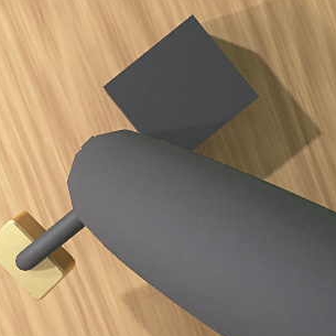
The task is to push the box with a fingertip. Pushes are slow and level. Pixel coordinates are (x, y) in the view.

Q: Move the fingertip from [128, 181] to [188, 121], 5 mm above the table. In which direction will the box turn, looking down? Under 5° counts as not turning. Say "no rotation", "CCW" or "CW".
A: CCW
